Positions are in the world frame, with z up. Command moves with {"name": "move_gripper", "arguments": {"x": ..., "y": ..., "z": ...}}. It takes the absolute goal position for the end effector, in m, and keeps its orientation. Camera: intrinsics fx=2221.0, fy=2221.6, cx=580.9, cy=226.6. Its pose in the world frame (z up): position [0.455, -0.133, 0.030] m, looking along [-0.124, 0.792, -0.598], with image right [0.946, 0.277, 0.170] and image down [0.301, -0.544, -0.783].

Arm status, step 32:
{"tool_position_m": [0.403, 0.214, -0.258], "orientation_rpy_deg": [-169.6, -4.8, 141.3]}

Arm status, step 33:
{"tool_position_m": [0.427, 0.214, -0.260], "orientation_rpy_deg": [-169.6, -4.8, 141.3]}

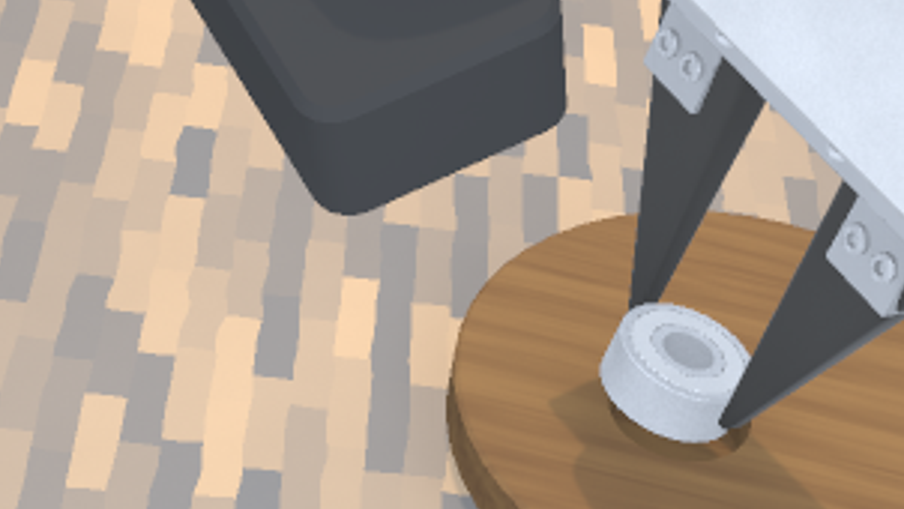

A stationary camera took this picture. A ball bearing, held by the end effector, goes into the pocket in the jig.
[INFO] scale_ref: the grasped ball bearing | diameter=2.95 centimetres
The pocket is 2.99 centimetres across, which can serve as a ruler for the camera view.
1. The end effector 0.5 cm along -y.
{"name": "move_gripper", "arguments": {"x": 0.427, "y": 0.209, "z": -0.260}}

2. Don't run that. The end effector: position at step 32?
[0.403, 0.214, -0.258]

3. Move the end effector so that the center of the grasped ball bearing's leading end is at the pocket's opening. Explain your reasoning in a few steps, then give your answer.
Now at [0.427, 0.214, -0.260]
Move by [0.003, 0.001, -0.005]
x: 0.427 + 0.003 = 0.430
y: 0.214 + 0.001 = 0.215
z: -0.260 - 0.005 = -0.265
Answer: {"name": "move_gripper", "arguments": {"x": 0.430, "y": 0.215, "z": -0.265}}
